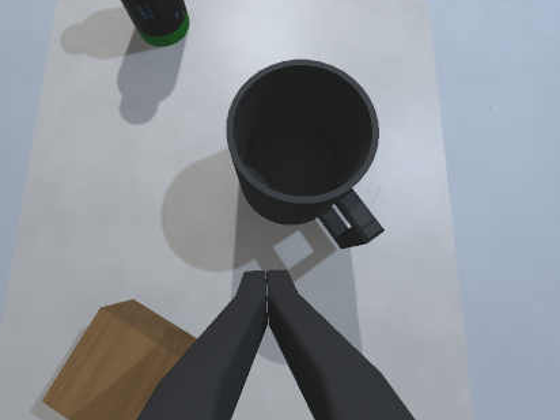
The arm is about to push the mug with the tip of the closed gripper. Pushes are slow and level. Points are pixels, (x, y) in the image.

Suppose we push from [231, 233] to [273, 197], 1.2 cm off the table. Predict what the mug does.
It slides along with almost no turn.
